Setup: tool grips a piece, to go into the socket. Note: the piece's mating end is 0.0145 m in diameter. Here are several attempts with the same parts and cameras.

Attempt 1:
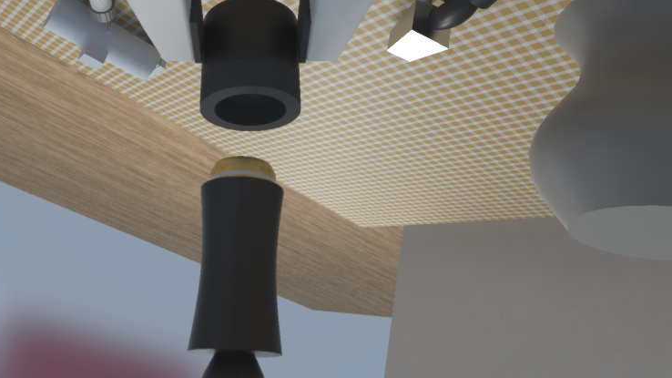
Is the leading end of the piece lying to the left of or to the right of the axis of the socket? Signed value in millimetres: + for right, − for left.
-1.5
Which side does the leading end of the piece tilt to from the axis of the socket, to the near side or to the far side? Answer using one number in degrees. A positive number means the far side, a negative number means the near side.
2
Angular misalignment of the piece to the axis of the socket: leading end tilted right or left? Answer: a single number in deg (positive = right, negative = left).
2
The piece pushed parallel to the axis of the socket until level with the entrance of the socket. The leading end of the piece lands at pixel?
(243, 118)
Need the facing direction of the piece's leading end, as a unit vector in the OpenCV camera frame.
[0.04, -0.89, 0.46]
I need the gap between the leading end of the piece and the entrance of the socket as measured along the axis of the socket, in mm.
11.9

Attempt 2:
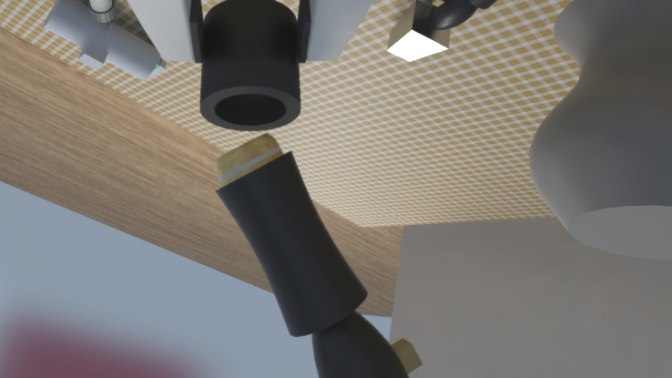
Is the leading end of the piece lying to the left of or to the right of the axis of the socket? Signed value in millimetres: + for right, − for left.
-2.0
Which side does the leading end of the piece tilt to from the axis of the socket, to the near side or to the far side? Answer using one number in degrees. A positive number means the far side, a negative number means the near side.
-20
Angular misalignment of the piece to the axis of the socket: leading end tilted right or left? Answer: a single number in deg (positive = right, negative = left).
-28
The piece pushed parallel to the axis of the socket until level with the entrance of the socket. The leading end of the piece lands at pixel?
(241, 103)
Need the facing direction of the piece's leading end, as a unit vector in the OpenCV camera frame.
[-0.47, -0.88, 0.09]
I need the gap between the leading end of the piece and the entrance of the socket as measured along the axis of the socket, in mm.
10.2

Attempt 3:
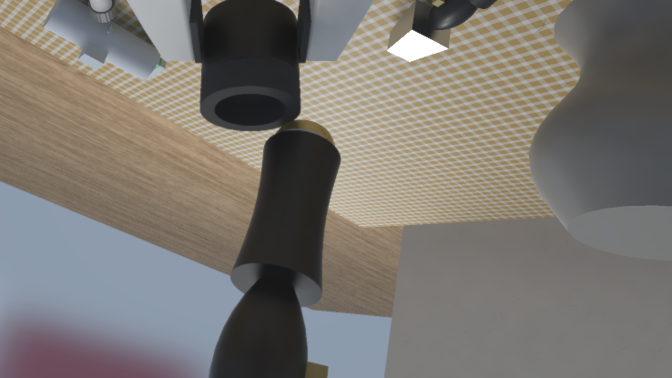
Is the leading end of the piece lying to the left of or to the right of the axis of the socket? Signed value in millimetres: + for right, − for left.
12.6
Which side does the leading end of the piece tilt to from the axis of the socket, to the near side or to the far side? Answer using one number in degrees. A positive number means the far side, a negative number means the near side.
16
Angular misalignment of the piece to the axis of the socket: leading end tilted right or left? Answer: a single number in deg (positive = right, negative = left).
12
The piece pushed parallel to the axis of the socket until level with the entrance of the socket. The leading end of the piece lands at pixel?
(305, 128)
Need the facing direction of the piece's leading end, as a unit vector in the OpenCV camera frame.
[0.22, -0.73, 0.64]
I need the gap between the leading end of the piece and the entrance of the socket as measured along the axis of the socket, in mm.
2.3
